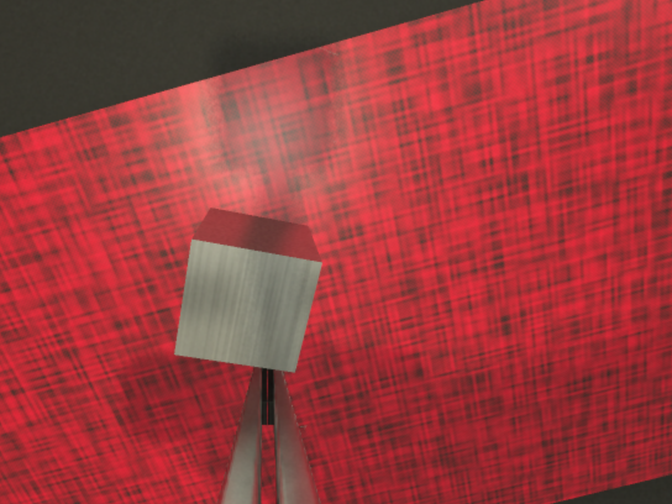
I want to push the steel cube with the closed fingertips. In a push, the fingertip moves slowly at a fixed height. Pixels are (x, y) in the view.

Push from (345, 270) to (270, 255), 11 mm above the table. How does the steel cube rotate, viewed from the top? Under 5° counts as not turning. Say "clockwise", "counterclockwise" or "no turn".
counterclockwise
